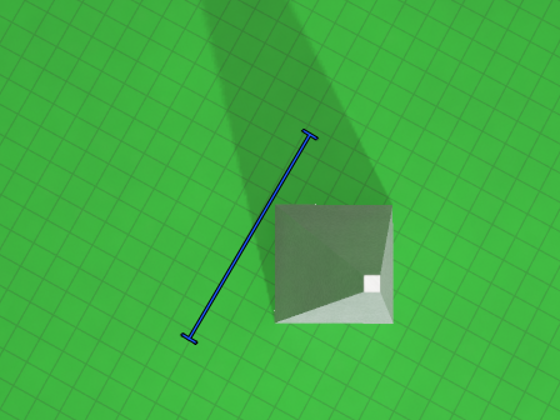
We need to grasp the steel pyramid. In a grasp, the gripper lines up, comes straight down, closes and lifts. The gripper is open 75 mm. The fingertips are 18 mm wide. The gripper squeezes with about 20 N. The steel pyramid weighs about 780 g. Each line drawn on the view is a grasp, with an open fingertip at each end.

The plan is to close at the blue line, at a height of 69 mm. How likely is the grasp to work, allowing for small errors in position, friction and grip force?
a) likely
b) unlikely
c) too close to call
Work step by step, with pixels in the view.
Open fingertips: (189, 338) and (309, 134)
Way in: clear.
Between the pads: nothing. They close 14 mm to the side of it.
Answer: b
